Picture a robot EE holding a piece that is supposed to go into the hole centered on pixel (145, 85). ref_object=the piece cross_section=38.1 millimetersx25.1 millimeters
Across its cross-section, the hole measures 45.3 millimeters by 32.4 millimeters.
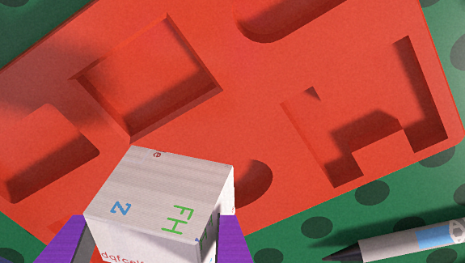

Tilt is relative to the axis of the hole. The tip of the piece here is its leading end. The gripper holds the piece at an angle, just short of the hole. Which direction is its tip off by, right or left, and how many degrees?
Right, 14 degrees
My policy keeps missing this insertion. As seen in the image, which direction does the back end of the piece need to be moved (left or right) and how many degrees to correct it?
Right, 14 degrees
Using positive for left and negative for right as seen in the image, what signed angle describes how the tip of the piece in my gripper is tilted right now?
-14°
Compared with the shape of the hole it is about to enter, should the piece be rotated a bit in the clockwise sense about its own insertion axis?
No
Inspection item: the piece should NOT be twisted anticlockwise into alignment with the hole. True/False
False
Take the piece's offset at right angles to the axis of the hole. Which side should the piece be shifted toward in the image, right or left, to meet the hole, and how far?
Left, 22.8 mm
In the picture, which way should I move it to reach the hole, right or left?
left
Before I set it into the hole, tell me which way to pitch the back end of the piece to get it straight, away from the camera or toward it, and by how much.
Toward the camera by 12°
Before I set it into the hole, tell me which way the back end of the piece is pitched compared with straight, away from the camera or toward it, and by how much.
Away from the camera by 12°
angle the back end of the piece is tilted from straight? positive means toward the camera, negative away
-12°
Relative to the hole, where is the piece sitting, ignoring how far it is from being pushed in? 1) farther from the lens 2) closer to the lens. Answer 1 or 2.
1
